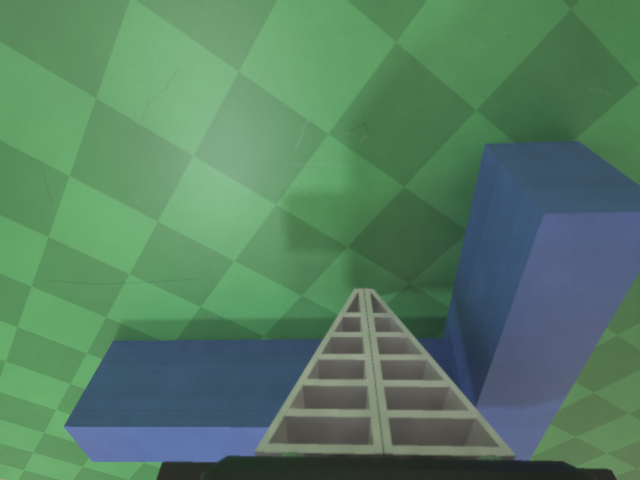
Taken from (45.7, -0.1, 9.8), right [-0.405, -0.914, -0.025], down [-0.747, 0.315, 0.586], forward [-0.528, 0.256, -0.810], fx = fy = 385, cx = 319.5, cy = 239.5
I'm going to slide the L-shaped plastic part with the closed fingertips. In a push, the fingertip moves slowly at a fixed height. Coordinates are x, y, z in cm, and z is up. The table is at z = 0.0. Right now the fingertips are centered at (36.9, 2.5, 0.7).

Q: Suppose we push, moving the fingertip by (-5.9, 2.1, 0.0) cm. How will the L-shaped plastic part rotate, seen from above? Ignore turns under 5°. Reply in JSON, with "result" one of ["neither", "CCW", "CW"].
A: {"result": "neither"}
